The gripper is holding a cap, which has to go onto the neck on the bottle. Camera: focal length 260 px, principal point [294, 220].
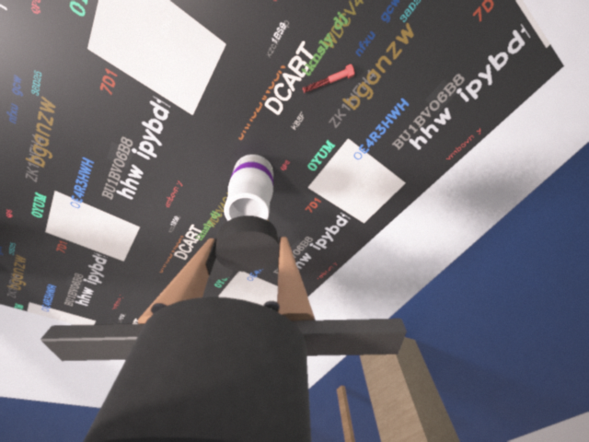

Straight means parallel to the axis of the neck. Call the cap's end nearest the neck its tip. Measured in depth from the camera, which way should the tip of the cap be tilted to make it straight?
Away from the camera

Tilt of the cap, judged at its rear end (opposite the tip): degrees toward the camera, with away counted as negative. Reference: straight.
-7°

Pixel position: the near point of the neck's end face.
[249, 195]

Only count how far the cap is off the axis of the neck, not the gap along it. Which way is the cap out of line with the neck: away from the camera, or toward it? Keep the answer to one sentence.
It is out of line toward the camera.

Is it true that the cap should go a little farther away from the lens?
Yes

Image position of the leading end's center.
[247, 236]

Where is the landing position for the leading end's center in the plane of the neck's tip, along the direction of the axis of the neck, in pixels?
[251, 211]

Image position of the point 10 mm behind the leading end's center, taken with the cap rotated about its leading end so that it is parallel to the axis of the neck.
[245, 249]

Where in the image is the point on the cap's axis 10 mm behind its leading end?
[248, 251]

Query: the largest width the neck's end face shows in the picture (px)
43 px

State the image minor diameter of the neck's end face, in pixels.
35 px

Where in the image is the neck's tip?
[246, 213]

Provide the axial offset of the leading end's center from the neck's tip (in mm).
25 mm

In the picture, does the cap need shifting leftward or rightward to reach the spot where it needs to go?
It needs shifting leftward.

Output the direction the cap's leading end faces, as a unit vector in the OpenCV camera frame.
[-0.16, -0.69, 0.71]
